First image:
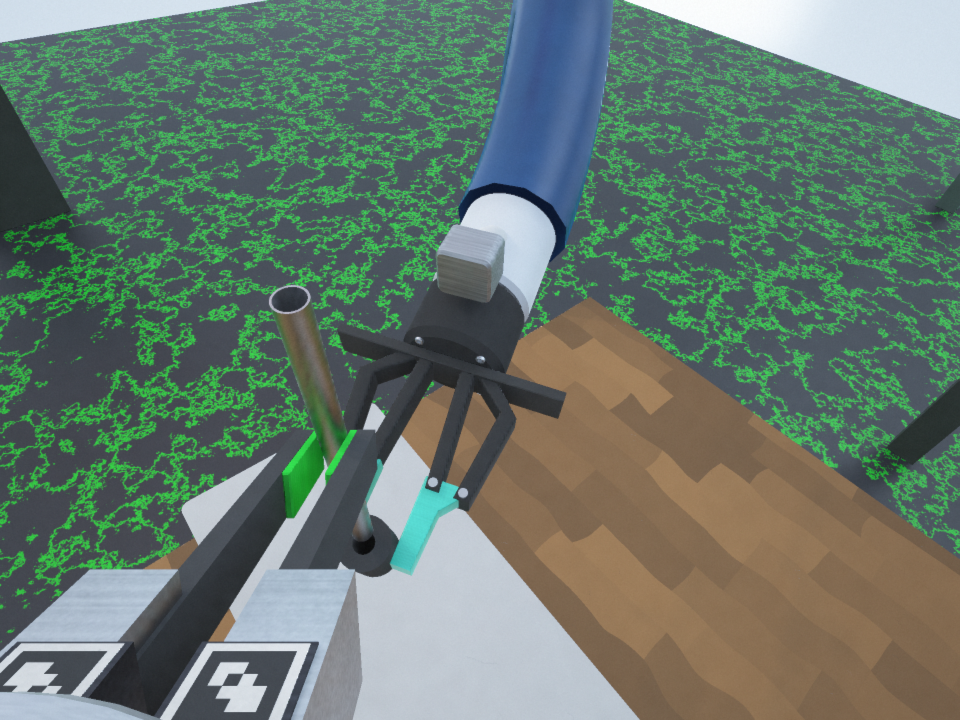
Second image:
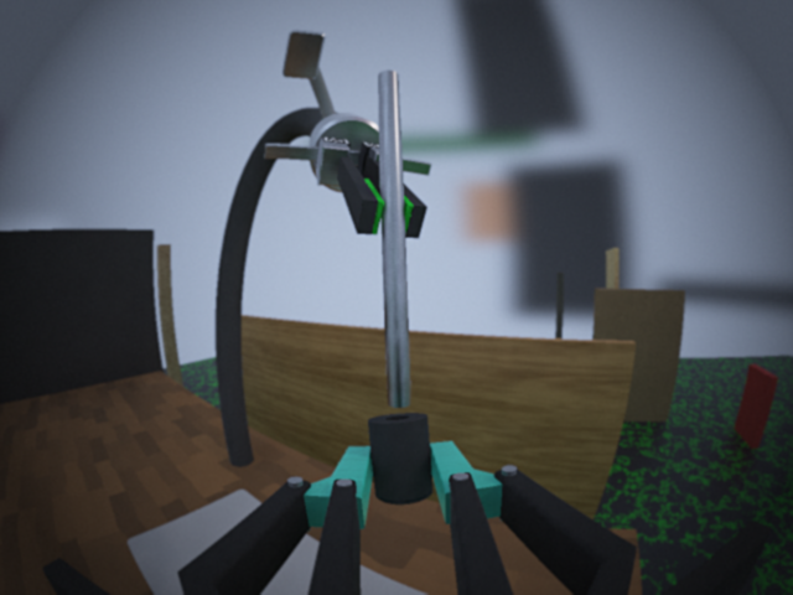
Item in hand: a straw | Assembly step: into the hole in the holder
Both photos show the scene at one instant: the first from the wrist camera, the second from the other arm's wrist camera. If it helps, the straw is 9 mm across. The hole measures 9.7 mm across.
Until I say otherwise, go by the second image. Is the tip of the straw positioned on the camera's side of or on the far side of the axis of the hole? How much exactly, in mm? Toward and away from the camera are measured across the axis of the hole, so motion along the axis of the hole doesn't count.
Camera's side, 3.8 mm

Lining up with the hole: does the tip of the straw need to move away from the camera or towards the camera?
Away

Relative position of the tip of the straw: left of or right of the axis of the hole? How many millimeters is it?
Right, 1.1 mm

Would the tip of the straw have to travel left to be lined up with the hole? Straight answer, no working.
Yes

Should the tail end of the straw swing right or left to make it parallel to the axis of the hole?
Left

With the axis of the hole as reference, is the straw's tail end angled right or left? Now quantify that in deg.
Right, 3 deg

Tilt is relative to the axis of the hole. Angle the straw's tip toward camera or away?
toward
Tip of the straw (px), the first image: (362, 531)
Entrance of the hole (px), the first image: (363, 542)
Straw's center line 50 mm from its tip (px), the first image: (345, 476)
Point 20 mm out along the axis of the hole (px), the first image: (354, 536)
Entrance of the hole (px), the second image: (397, 417)
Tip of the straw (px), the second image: (399, 403)
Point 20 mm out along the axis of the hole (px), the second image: (393, 368)
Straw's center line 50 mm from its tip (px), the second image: (394, 271)
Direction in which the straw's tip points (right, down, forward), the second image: [0.03, 1.00, 0.01]
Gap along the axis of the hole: 6.2 mm
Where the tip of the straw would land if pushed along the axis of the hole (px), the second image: (400, 419)
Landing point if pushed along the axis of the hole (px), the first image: (365, 533)
